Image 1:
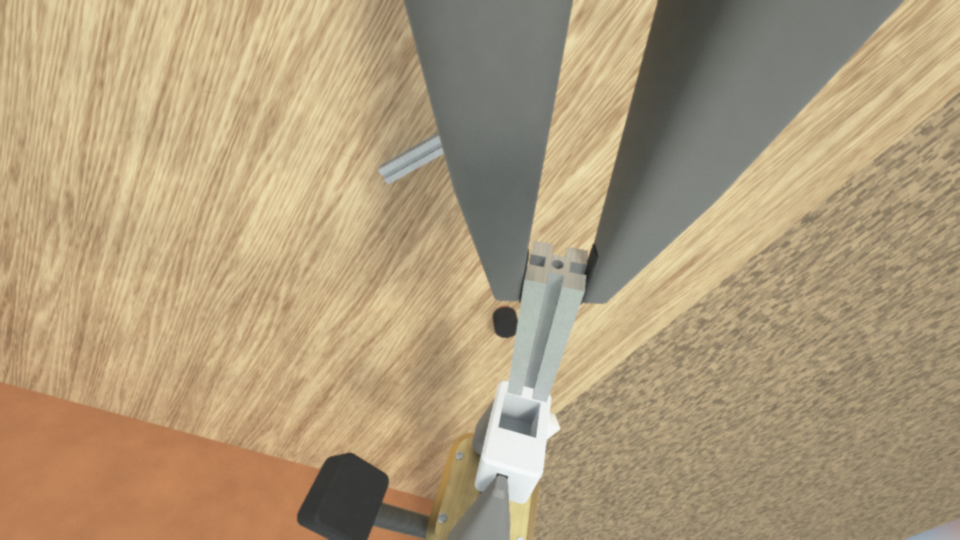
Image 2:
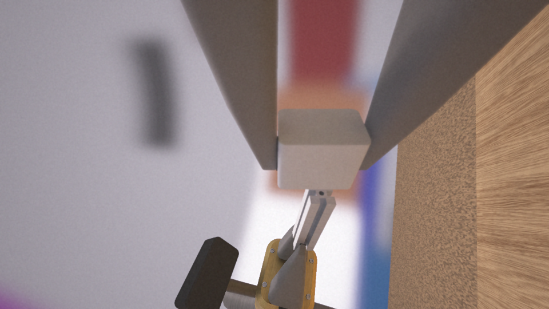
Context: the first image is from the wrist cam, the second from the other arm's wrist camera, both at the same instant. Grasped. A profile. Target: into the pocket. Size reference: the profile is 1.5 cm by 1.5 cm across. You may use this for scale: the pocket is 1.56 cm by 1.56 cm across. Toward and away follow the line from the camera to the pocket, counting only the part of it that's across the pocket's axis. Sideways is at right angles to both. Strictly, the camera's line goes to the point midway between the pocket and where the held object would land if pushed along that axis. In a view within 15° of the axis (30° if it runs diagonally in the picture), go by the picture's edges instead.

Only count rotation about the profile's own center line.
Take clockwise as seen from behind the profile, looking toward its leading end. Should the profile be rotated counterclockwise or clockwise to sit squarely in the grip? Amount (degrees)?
counterclockwise, 12.9°

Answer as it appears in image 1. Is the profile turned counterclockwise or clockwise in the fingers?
clockwise

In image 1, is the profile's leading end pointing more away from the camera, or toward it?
away

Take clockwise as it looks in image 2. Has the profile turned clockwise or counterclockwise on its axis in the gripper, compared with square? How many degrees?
counterclockwise, 12.9°
